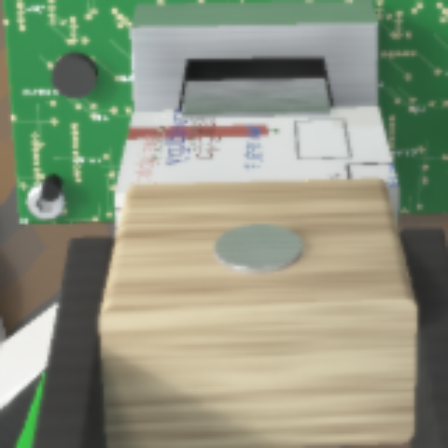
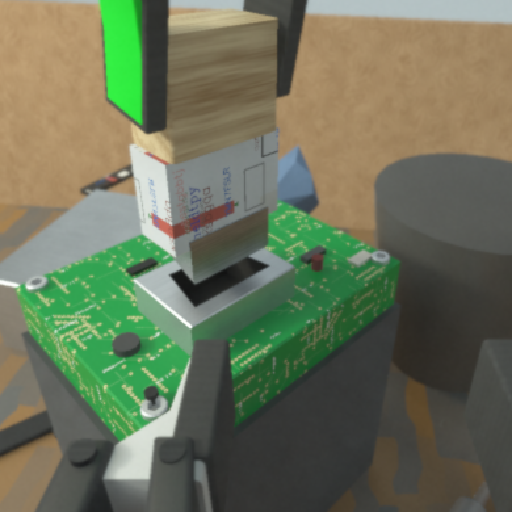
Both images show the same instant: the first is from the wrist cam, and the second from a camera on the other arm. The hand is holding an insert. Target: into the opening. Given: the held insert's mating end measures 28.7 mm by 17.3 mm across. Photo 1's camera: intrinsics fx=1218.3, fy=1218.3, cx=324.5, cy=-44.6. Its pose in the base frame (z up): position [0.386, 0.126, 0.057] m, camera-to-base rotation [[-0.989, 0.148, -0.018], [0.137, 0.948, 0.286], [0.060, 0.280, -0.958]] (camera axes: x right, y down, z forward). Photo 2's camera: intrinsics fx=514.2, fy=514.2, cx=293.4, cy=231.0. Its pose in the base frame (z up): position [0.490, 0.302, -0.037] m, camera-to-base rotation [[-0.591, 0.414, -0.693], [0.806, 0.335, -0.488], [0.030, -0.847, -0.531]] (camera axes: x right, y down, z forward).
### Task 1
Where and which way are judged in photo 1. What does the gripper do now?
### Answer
It's lined up and straight, so slide it straight in.
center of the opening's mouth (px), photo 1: (256, 108)
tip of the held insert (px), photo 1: (256, 126)
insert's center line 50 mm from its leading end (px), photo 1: (259, 293)
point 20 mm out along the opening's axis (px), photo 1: (257, 160)
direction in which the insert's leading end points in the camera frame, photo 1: [-0.06, -0.28, 0.96]
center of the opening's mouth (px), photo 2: (216, 272)
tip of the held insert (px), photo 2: (215, 253)
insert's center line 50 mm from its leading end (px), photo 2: (205, 91)
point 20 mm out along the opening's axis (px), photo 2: (212, 217)
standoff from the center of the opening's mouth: 0.74 cm
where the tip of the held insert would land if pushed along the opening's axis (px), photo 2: (216, 272)
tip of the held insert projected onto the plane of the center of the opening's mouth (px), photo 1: (256, 108)
